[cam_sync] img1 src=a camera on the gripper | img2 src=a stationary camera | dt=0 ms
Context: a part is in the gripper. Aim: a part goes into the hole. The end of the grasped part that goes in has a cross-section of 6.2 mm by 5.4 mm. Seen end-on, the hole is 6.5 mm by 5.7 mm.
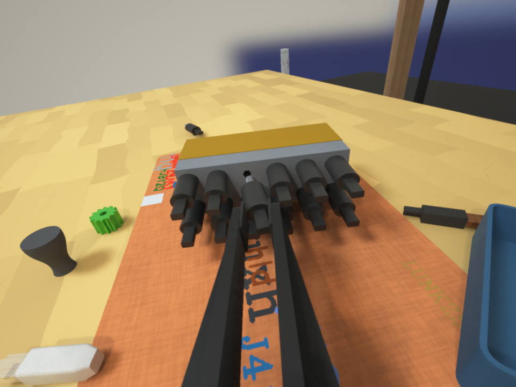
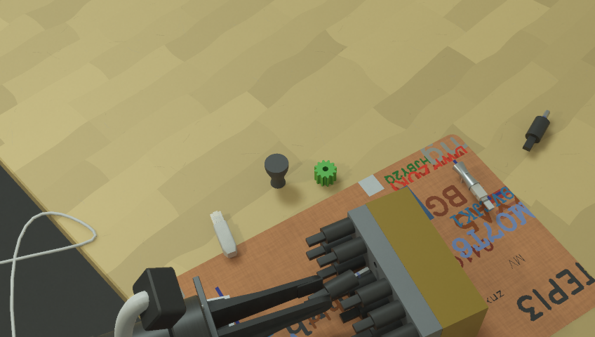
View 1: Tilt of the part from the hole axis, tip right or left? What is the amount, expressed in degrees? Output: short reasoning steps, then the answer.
Tip at [249, 178]
50 mm back along its center line: [260, 217]
If it were straight, that would be at [253, 218]
The difference has a component of 7.5 px right
At about 1.59 px/mm, that's 7.5 / 1.59 = 4.7 mm
Its back end leans asin(4.7 / 50) = 5° that way, so its tip points left
=> 5° left

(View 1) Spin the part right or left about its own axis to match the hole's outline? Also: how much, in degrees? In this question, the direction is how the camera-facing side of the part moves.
Can't tell exactly from this view: somewhere between 21° left and 15° right. I'd look again from closer, or from another side.

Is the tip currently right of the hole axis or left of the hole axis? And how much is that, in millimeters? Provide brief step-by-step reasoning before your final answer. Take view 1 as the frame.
Tip at [249, 178], hole at [247, 173]
Gap along the axis ≈ 8.1 mm
Pushed straight in, it lands at [248, 173]
Its miss has a component of 1.8 px right
Scale that way ≈ 1.22 px/mm
Offset = 1.8 / 1.22 = 1.5 mm
=> 1.5 mm right
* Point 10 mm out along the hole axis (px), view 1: [247, 180]
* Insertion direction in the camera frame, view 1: [-0.07, -0.55, 0.83]
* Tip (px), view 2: [368, 269]
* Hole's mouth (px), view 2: [375, 264]
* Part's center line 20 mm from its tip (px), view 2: [350, 279]
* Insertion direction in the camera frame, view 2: [0.91, -0.35, 0.24]
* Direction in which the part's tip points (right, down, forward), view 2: [0.86, -0.42, 0.28]
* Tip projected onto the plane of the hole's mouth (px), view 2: [376, 266]
